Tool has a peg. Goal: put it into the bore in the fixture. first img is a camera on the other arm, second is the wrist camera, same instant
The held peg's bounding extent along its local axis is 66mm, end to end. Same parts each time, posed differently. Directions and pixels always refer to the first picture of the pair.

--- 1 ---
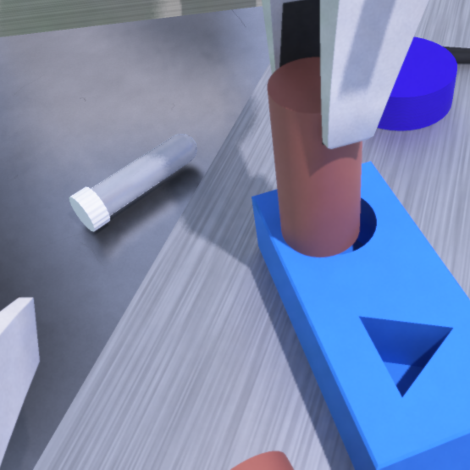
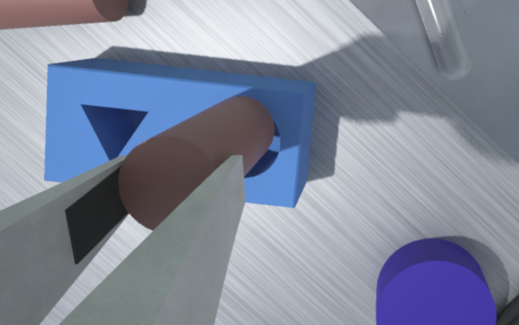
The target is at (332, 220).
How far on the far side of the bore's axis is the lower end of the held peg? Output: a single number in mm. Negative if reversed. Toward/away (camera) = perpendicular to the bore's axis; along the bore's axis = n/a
-3.1
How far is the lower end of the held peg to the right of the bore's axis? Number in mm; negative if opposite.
-4.7
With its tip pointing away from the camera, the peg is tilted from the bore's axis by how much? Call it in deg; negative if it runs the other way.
0
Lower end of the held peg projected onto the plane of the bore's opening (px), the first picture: (320, 227)

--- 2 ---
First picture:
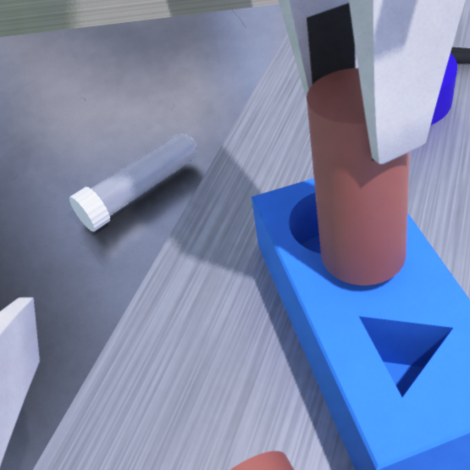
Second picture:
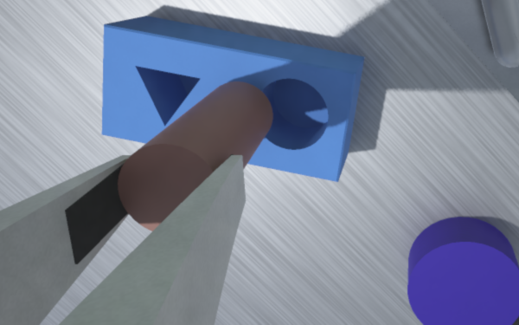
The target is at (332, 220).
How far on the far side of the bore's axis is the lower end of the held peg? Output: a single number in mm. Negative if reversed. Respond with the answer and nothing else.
-18.9
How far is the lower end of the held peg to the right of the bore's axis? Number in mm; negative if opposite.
11.3
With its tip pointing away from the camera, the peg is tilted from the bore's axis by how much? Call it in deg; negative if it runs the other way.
-4
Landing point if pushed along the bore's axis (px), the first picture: (362, 260)

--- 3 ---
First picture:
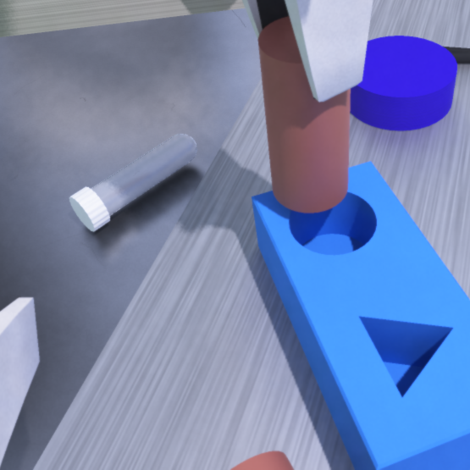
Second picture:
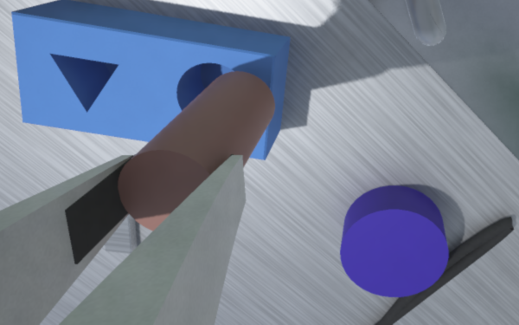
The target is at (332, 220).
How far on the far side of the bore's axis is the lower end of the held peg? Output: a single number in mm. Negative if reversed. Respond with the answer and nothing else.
12.4
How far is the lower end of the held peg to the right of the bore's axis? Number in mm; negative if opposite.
-8.2
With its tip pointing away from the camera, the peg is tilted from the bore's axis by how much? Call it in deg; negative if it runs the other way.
0
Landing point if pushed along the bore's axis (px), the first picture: (310, 198)

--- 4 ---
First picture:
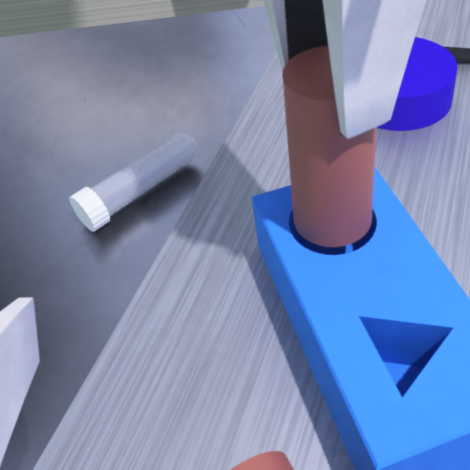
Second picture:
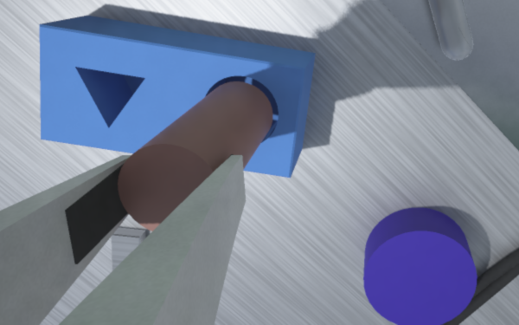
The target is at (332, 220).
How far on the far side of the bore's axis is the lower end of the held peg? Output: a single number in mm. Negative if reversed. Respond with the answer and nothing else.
0.0
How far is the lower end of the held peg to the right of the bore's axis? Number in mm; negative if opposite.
0.0
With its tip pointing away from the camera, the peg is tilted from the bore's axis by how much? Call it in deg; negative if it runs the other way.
0
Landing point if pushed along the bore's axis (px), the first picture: (332, 220)
